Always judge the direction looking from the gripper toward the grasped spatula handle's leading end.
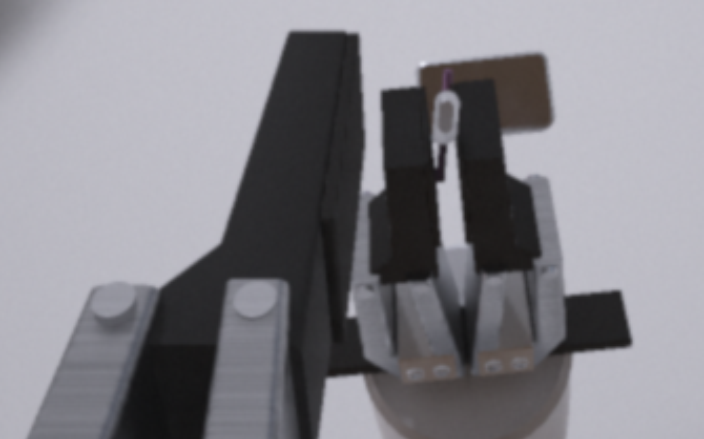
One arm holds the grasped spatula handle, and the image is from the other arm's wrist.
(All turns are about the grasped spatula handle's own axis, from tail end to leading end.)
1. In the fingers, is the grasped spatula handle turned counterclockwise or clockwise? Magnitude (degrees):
10.1° counterclockwise
